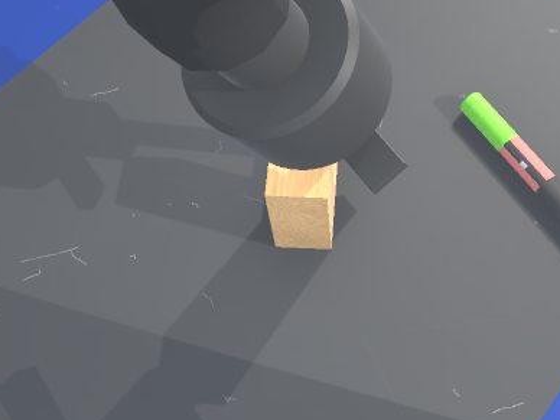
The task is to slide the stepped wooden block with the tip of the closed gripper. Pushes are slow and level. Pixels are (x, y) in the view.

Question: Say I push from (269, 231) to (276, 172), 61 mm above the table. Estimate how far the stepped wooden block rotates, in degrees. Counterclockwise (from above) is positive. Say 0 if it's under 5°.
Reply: -28
